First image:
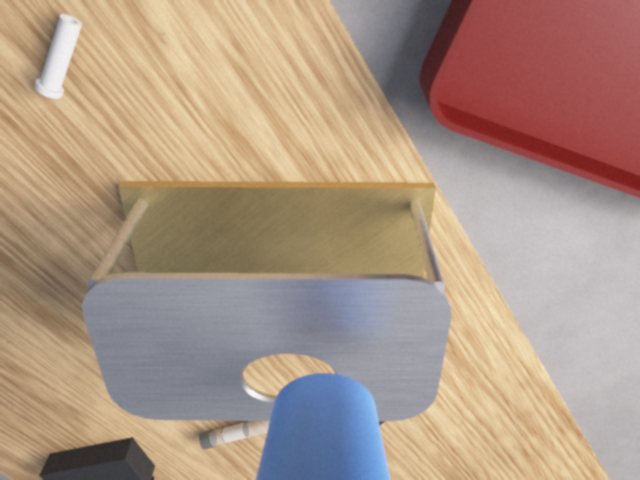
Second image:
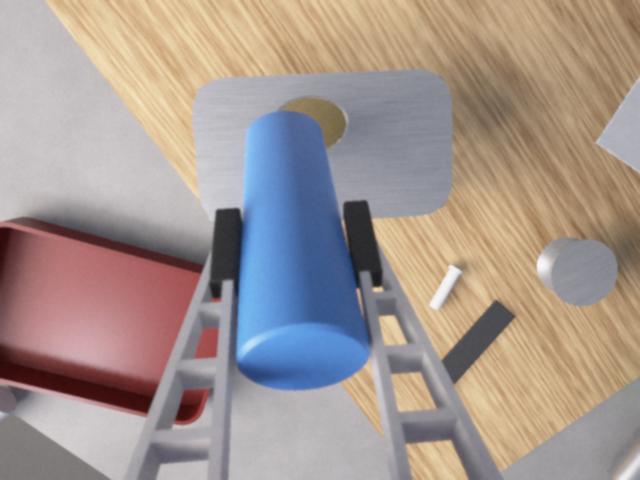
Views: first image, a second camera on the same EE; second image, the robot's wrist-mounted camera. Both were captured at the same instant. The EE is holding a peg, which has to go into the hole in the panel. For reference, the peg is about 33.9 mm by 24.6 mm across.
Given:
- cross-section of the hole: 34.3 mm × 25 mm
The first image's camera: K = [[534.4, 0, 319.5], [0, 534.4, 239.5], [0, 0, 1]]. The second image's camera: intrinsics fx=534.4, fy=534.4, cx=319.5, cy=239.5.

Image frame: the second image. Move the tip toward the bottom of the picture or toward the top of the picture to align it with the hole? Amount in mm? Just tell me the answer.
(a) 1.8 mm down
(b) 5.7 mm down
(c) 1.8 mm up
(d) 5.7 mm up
d
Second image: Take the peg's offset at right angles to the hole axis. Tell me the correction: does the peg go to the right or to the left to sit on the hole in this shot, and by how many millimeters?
To the right, 12.5 millimeters
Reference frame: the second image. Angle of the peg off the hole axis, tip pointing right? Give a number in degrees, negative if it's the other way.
-2.0
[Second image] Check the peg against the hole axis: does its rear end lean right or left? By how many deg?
Right, 2.0°
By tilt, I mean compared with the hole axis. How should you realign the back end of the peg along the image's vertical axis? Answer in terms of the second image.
Tilt it up
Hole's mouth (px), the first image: (289, 380)
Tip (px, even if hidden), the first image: (324, 406)
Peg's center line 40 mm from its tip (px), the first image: (323, 472)
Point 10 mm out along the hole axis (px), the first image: (287, 402)
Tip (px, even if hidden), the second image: (284, 135)
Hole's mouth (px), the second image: (310, 124)
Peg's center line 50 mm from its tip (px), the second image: (289, 194)
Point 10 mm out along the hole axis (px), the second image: (311, 123)
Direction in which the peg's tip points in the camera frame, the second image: [-0.09, -0.59, 0.80]
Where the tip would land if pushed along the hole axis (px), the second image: (284, 136)
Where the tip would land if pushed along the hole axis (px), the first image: (324, 370)
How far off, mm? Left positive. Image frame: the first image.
-12.6 mm
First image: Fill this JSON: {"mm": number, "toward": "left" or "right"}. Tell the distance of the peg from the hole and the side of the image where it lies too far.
{"mm": 12.6, "toward": "right"}
